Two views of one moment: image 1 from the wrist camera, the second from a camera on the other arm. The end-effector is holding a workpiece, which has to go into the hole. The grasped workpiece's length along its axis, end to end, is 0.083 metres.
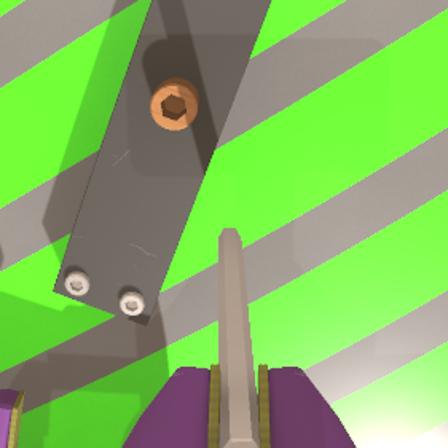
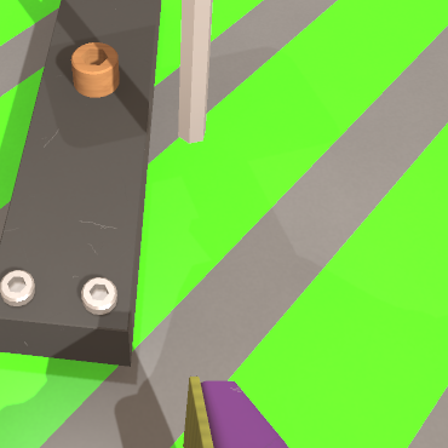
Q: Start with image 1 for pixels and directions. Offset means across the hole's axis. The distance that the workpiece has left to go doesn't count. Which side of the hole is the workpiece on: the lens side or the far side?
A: the far side
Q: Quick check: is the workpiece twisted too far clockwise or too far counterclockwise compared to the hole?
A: counterclockwise
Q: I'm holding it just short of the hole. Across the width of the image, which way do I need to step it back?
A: To the left.
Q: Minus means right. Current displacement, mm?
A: -17 mm
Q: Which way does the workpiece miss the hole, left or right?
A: right
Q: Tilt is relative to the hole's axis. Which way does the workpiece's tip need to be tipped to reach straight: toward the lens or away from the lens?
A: Toward the lens, by 3°.
